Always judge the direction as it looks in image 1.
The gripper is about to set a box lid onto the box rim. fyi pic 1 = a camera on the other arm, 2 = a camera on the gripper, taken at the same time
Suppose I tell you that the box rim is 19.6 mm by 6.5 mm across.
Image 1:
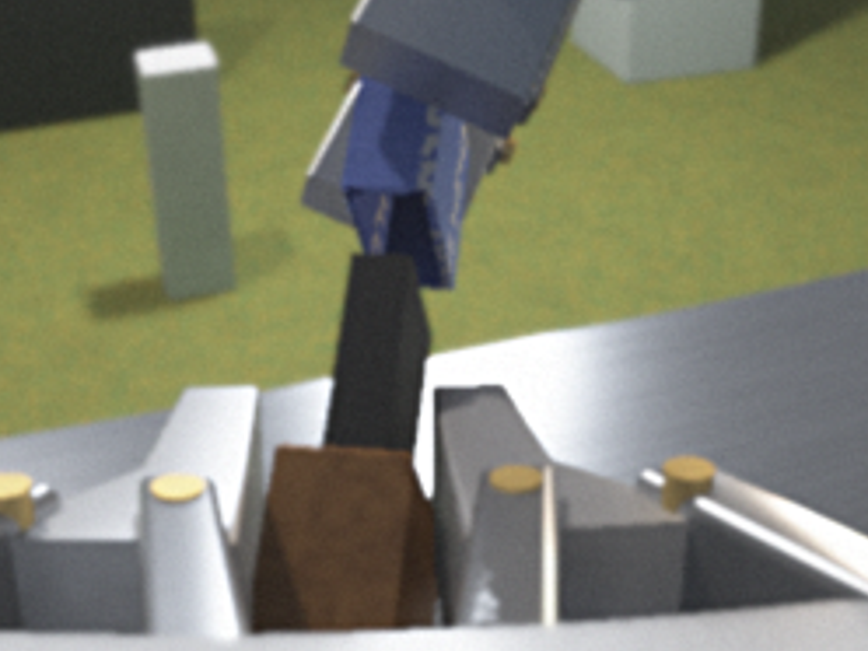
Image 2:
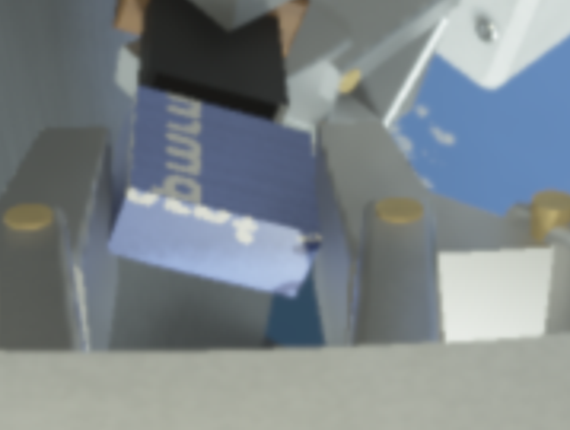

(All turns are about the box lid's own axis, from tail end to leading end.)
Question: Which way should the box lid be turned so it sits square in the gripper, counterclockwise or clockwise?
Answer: Clockwise

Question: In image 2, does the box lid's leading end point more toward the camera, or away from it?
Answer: Away

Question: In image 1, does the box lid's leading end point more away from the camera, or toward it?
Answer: Toward

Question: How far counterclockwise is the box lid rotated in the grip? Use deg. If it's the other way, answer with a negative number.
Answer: 19.6
